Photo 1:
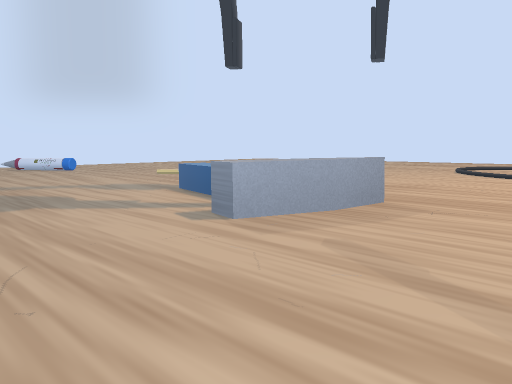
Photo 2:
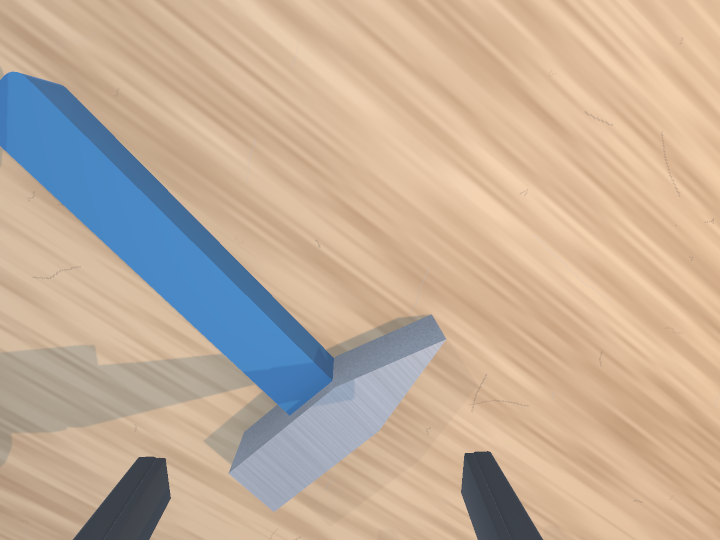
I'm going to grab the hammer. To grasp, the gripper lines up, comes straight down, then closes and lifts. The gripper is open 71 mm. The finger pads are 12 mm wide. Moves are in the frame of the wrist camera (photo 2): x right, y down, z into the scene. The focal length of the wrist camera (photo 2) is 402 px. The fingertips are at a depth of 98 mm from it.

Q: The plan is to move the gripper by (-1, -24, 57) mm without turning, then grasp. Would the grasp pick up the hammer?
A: No
